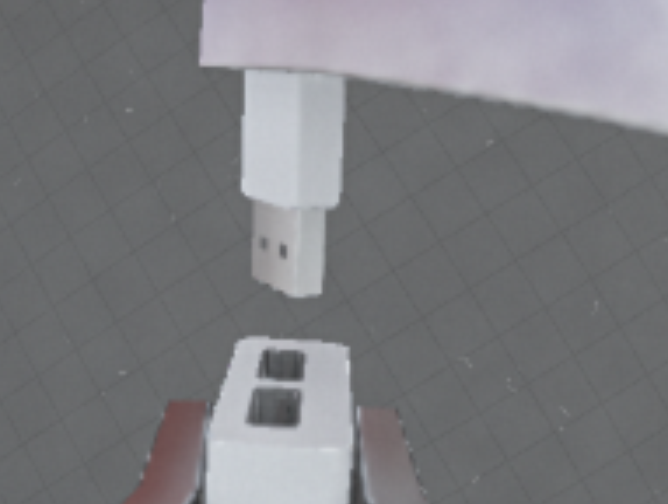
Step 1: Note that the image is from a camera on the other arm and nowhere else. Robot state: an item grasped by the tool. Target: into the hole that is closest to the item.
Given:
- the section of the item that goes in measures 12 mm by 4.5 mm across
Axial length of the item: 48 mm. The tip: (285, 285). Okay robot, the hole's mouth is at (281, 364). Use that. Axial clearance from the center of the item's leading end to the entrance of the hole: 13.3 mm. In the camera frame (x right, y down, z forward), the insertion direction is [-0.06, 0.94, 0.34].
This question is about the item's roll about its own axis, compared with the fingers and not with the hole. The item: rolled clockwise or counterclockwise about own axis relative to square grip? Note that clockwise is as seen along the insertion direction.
clockwise
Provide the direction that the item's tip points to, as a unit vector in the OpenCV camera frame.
[-0.04, 0.93, 0.36]
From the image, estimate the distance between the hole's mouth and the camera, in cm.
13.3 cm
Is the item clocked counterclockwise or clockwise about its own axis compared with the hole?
counterclockwise
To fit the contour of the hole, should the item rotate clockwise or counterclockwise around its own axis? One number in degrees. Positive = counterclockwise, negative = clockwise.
-34
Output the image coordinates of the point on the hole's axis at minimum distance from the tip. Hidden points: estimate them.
(286, 277)
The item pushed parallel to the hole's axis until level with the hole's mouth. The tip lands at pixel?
(280, 375)
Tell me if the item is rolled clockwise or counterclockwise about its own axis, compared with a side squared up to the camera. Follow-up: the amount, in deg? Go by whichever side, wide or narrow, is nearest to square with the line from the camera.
counterclockwise, 31 degrees
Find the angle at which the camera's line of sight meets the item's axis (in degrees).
75 degrees
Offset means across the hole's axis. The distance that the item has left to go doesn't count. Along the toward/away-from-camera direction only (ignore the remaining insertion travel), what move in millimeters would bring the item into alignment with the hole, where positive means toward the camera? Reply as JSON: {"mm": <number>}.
{"mm": -5}
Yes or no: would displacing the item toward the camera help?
No
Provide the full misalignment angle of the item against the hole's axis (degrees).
1 degree
